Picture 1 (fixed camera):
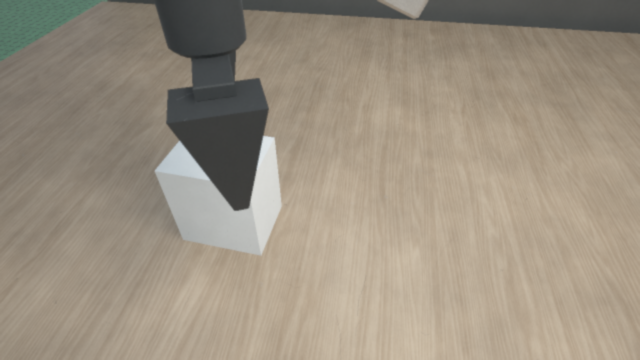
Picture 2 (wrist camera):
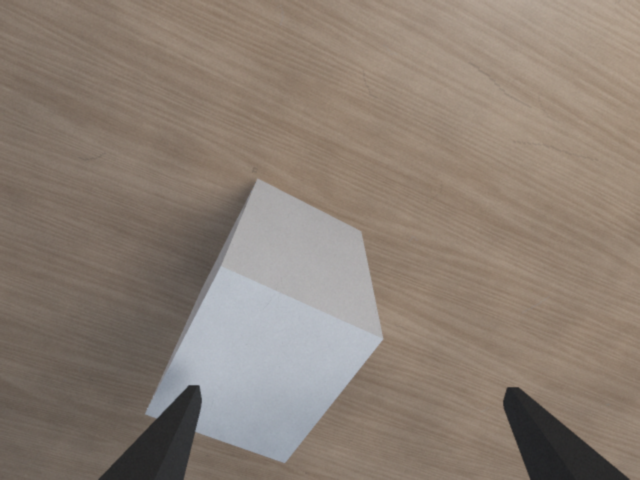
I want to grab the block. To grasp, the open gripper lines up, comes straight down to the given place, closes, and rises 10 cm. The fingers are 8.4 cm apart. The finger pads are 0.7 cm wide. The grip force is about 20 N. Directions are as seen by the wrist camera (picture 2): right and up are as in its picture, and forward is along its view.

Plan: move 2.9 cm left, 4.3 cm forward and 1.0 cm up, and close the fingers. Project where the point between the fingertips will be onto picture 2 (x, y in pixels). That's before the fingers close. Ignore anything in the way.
(268, 326)

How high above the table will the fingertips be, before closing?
4.9 cm

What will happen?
It's held firmly, and lifts cleanly.

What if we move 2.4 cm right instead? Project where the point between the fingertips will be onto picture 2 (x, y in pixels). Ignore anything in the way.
(439, 393)

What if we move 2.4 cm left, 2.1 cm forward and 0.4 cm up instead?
(275, 356)
